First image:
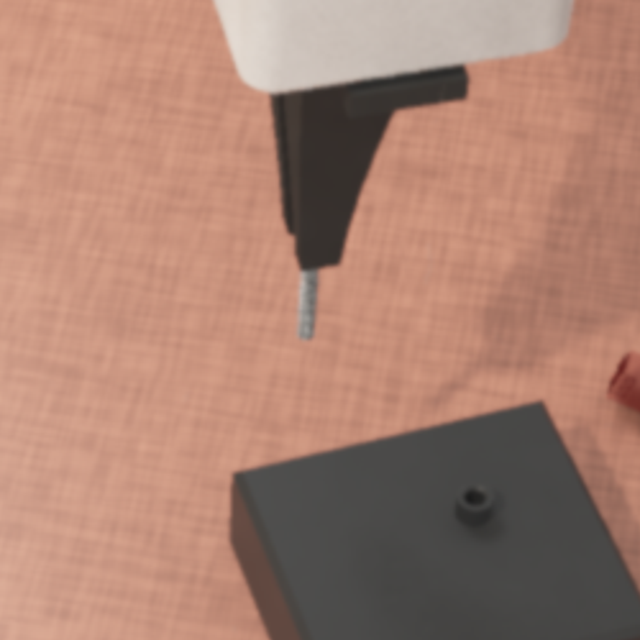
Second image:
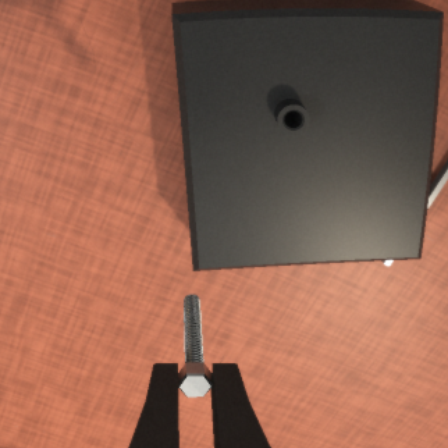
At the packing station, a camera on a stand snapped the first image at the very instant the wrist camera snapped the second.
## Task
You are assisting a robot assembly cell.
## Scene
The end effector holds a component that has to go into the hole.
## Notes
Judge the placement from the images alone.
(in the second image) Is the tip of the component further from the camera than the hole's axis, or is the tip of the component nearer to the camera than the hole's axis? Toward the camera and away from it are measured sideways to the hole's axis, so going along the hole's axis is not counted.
further
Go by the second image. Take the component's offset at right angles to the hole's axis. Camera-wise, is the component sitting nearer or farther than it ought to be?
farther
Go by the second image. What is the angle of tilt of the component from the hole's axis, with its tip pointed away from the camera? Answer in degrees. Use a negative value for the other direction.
0
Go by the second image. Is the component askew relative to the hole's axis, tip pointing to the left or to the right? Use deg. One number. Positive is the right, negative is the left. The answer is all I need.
0
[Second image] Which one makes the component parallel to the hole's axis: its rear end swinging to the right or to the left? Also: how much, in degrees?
0 degrees
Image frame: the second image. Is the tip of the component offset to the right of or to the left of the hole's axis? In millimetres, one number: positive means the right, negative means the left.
-34.8
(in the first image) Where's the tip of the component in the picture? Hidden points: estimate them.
(305, 335)
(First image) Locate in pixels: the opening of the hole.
(475, 496)
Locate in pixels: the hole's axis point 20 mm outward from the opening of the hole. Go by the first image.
(484, 437)
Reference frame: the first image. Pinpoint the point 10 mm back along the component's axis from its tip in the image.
(307, 303)
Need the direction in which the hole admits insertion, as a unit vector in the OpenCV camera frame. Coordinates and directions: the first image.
[0.04, 0.56, 0.83]
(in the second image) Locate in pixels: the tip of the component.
(191, 300)
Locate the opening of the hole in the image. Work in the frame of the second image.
(293, 120)
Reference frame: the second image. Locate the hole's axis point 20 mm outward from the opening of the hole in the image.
(307, 145)
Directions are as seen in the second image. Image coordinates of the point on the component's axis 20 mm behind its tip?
(193, 352)
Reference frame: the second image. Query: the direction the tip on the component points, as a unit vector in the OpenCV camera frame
[0.00, -0.62, 0.78]
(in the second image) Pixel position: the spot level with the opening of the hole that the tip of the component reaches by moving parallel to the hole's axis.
(188, 235)
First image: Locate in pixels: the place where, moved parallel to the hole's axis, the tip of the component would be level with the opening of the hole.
(299, 434)
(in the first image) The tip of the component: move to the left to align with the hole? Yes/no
no
